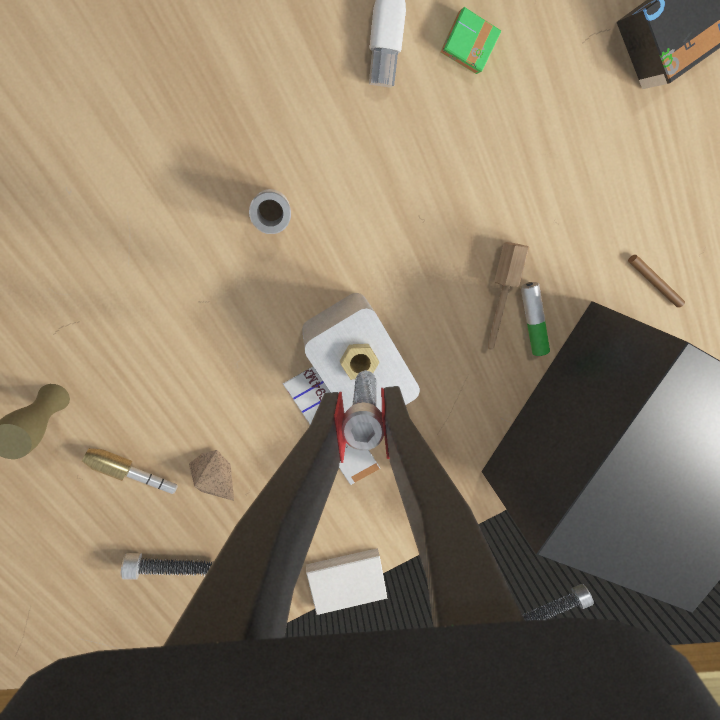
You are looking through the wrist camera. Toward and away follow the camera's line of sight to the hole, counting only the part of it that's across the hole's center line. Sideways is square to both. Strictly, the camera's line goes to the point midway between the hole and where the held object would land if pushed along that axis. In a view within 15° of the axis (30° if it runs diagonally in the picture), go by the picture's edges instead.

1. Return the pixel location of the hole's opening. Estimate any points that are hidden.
[360, 363]
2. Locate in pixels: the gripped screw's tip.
[365, 380]
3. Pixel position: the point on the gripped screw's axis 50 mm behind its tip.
[363, 423]
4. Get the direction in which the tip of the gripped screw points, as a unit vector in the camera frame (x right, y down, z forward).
[0.03, -0.28, 0.96]
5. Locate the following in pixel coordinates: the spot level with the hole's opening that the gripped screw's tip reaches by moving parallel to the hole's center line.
[358, 361]
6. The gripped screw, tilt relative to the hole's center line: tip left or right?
right
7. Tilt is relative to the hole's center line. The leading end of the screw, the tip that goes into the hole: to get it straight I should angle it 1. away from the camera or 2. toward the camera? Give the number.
2
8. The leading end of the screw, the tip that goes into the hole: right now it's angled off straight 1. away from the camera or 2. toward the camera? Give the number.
1
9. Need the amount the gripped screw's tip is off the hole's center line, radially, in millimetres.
1.9 mm
